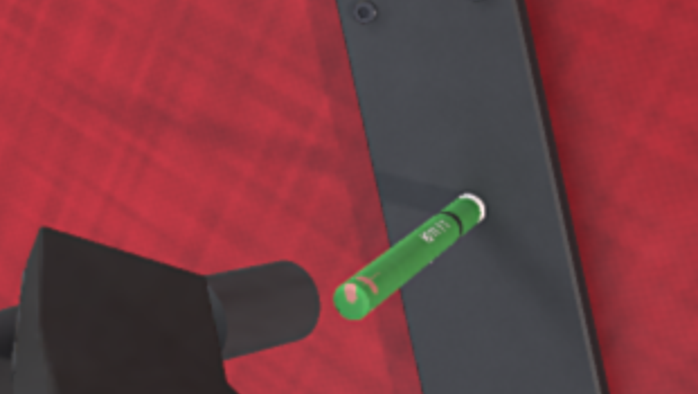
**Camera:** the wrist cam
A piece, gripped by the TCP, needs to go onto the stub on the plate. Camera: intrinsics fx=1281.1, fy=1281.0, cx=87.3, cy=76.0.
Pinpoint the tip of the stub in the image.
[349, 303]
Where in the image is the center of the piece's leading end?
[288, 300]
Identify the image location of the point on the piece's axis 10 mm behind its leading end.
[242, 311]
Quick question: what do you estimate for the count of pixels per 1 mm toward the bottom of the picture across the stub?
6.9
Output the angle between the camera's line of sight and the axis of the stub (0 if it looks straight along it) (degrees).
29
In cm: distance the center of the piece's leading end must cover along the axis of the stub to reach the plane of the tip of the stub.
0.4 cm
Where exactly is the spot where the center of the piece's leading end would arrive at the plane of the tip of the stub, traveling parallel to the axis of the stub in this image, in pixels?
[301, 291]
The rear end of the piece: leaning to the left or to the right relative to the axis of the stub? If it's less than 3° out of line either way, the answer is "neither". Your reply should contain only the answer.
left
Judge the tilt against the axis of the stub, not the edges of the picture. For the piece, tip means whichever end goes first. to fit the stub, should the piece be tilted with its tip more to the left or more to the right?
left
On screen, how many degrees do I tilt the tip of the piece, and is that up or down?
6°, up
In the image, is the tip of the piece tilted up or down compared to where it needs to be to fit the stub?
down
